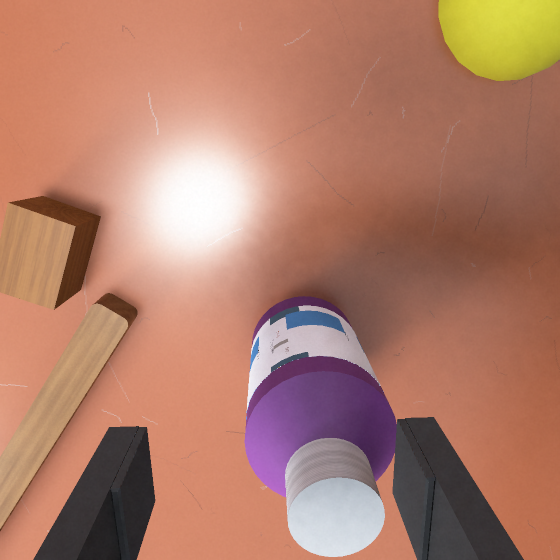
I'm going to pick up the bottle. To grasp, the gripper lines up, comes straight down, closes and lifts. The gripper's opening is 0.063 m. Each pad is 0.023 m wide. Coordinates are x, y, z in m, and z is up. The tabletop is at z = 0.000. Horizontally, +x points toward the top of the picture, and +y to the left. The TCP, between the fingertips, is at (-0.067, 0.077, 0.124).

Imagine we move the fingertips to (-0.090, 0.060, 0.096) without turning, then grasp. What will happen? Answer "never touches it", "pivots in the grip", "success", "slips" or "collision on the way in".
success

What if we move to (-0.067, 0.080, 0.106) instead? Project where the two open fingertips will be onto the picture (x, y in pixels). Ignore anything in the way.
(157, 422) and (367, 416)

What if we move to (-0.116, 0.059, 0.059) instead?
(240, 459) and (386, 454)

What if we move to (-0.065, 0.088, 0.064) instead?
(161, 356) and (324, 352)
